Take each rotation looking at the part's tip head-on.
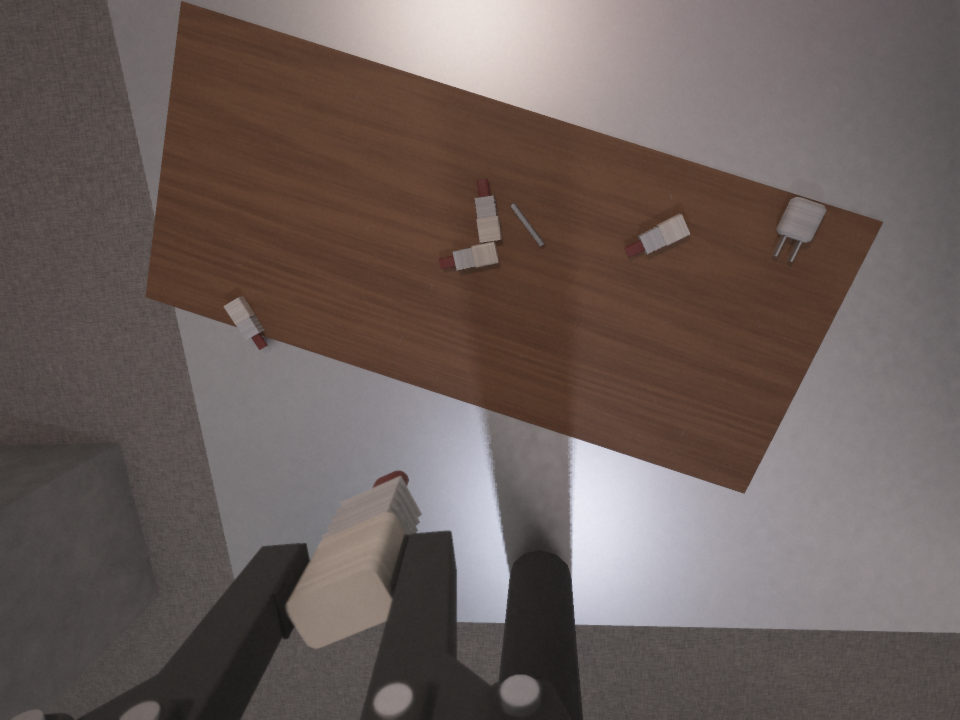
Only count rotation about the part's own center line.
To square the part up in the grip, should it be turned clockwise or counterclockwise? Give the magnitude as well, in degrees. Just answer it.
Counterclockwise, 19°
